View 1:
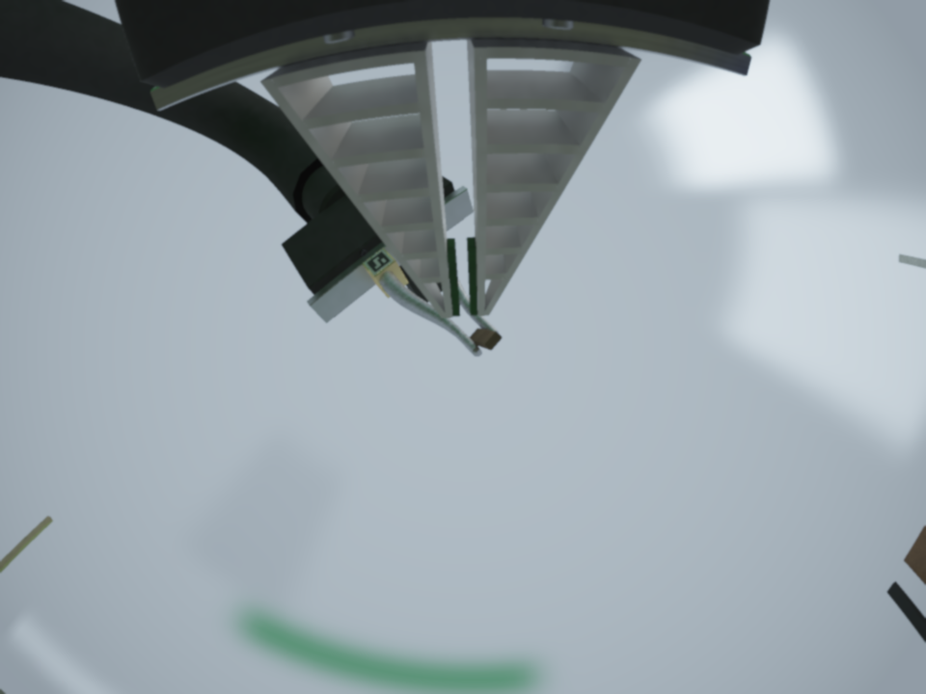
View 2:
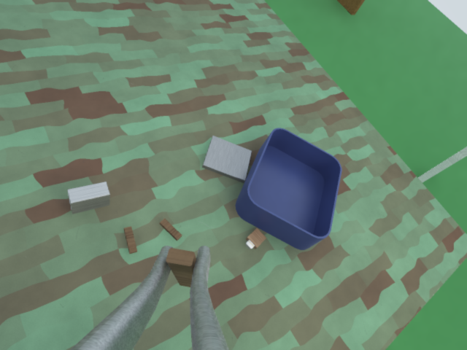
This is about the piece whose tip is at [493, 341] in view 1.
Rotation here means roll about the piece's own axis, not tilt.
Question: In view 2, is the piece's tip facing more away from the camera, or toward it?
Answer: Away
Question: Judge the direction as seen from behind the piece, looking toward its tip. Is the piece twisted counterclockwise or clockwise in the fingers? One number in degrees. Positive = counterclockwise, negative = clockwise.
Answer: -10
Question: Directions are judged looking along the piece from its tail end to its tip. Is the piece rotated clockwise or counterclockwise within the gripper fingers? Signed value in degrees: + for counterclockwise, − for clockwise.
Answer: -10
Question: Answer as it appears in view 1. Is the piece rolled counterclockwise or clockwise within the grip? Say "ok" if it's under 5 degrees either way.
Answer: Counterclockwise
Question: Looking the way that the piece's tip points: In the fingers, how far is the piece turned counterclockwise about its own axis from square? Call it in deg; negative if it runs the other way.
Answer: -10
